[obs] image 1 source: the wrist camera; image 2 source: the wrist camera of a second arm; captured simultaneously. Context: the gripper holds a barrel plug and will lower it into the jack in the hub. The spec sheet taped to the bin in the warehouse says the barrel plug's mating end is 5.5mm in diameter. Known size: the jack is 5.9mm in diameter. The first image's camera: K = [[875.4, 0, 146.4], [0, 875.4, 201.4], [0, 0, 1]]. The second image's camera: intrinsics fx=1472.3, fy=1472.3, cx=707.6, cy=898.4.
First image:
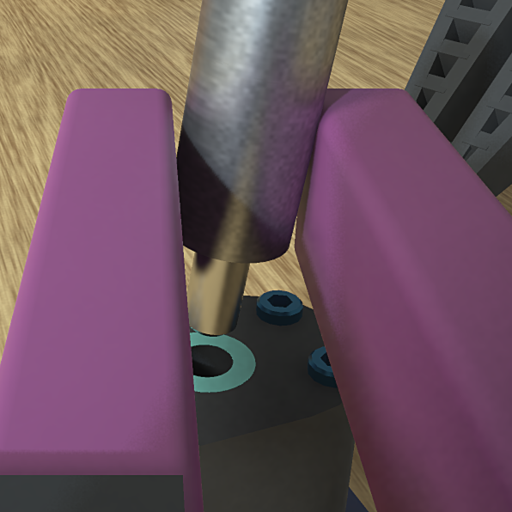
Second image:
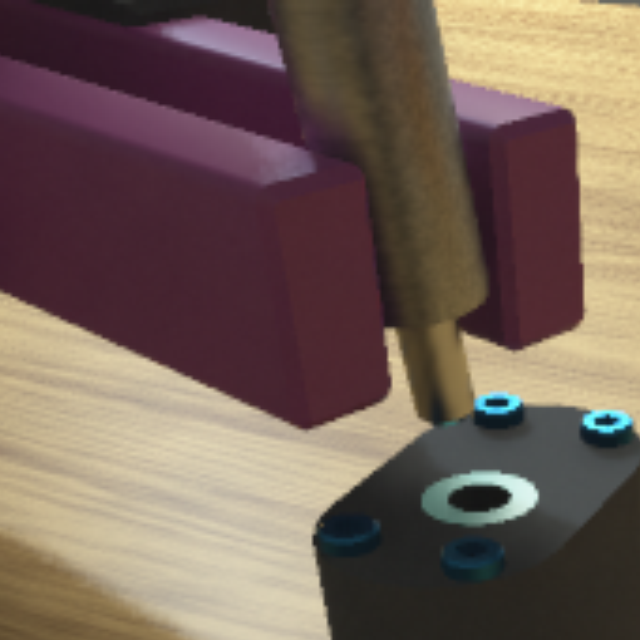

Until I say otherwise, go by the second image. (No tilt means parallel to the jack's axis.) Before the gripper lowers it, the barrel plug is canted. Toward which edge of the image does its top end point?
Left

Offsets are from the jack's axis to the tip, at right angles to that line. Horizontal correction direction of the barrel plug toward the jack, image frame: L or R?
R

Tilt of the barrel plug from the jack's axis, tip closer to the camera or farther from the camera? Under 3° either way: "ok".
Farther

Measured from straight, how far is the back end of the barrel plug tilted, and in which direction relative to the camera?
5°, toward the camera

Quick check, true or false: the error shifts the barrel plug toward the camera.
False

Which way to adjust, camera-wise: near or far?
Near.
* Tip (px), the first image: (208, 325)
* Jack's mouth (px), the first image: (205, 360)
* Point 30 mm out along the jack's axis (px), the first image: (215, 97)
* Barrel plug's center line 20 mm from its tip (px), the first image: (245, 144)
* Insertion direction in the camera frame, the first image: [0.00, 0.90, 0.44]
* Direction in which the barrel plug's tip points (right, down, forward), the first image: [-0.14, 0.89, 0.44]
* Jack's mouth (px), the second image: (479, 498)
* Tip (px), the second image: (447, 415)
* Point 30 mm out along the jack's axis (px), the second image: (442, 142)
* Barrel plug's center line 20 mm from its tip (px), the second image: (394, 186)
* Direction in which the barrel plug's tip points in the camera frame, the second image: [0.09, 0.68, 0.72]
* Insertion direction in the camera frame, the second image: [0.00, 0.76, 0.65]
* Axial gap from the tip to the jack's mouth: 7 mm
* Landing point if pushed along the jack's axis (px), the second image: (456, 487)
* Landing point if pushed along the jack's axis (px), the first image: (206, 380)
